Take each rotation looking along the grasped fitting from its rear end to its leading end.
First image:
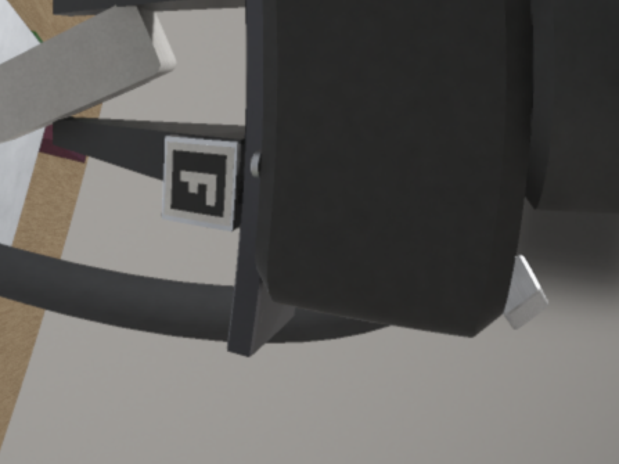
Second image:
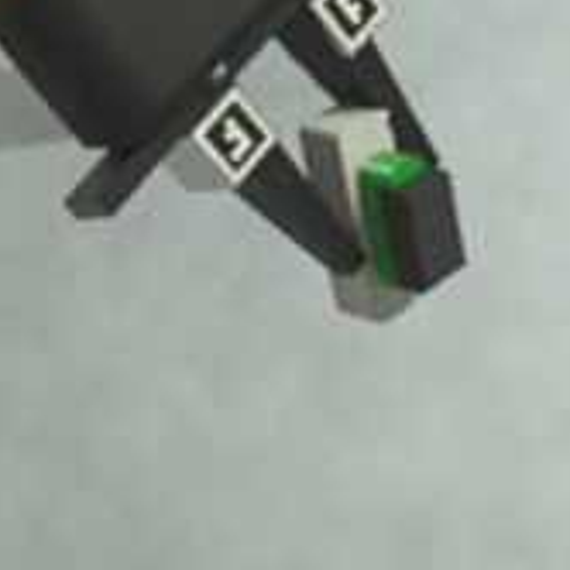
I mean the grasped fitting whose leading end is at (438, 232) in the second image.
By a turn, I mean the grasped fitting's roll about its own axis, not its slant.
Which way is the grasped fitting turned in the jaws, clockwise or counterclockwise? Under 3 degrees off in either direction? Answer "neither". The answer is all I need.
counterclockwise
